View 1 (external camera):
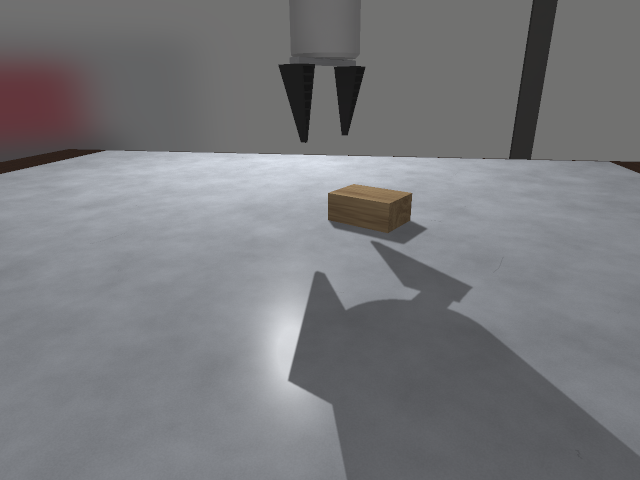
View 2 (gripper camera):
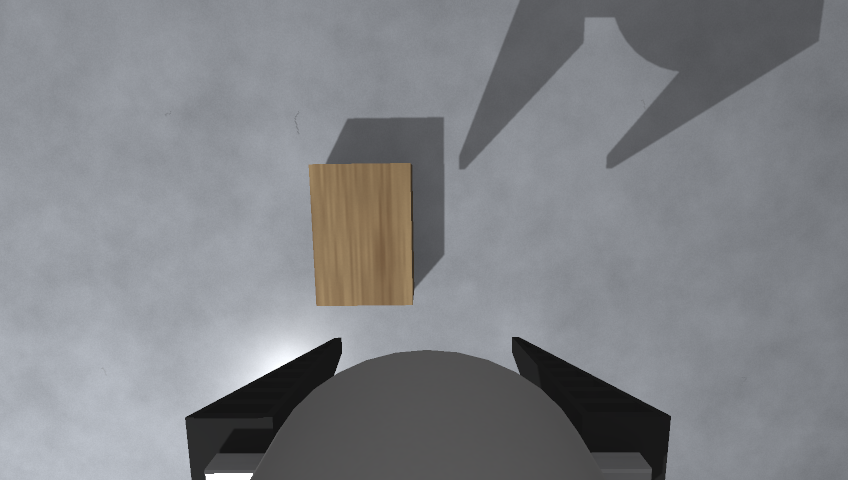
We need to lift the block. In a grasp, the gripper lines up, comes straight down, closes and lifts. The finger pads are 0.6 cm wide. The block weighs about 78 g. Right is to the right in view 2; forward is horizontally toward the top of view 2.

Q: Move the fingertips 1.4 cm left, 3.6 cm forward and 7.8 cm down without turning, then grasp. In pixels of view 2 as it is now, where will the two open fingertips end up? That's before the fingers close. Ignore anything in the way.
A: (344, 231) and (461, 230)

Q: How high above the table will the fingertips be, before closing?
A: 1.4 cm

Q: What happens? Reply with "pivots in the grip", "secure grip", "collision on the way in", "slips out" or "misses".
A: collision on the way in
